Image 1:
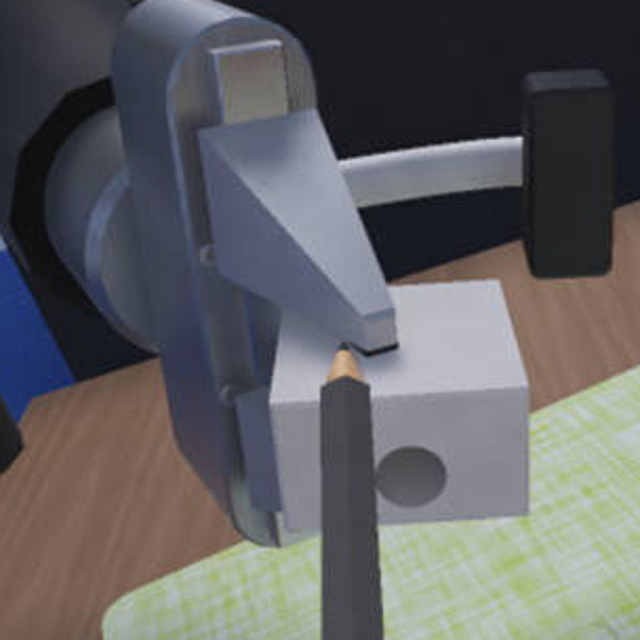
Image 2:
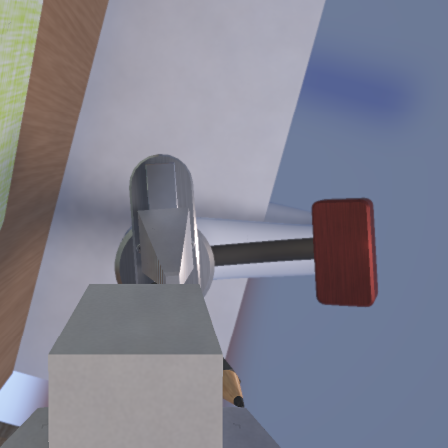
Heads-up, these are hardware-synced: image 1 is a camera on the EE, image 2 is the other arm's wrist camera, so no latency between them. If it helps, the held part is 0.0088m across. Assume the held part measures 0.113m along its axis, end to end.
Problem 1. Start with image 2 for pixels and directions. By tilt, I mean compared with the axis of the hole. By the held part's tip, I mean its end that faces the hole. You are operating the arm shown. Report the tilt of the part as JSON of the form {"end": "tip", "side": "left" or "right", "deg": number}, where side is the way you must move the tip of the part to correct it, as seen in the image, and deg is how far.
{"end": "tip", "side": "left", "deg": 11}
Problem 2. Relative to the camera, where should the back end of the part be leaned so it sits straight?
Away from the camera
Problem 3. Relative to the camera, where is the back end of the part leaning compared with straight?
Toward the camera
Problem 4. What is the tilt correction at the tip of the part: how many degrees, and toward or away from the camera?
2° toward the camera
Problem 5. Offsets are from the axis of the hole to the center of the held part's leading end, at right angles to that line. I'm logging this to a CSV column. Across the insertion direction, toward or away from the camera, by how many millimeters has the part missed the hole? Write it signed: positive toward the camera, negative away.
-12.8
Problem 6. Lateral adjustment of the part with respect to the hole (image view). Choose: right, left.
Left
